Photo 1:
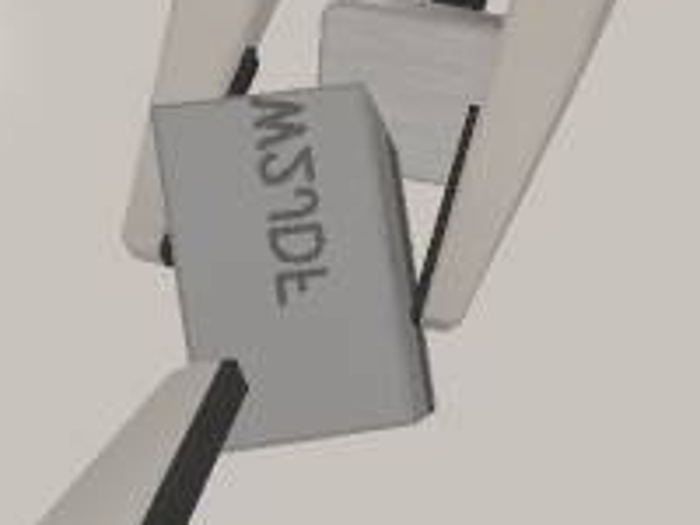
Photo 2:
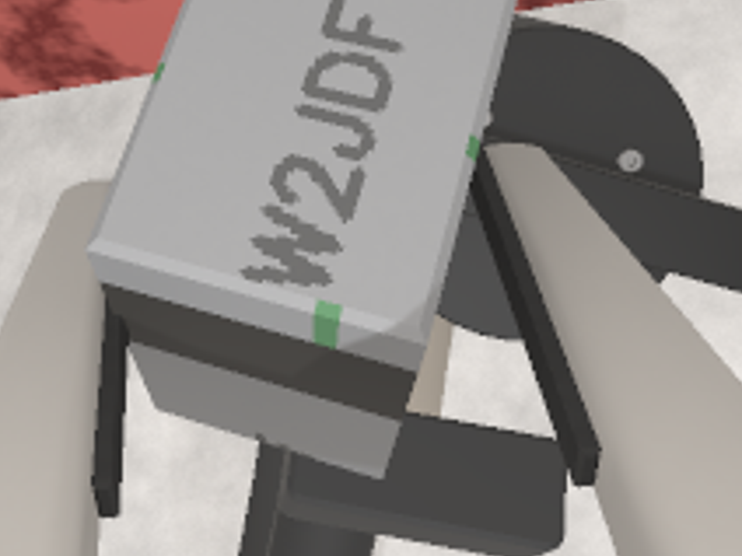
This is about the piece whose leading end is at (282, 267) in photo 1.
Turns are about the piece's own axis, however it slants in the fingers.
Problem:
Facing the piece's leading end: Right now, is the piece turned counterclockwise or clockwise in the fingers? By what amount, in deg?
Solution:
Counterclockwise, 21.6°
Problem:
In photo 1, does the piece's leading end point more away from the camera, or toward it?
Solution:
Toward
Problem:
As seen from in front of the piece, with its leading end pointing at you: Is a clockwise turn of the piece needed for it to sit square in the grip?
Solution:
Yes
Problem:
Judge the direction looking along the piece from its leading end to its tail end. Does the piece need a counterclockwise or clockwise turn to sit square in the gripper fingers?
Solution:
Clockwise
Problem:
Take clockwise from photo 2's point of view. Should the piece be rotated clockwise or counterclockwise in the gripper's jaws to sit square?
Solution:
Counterclockwise
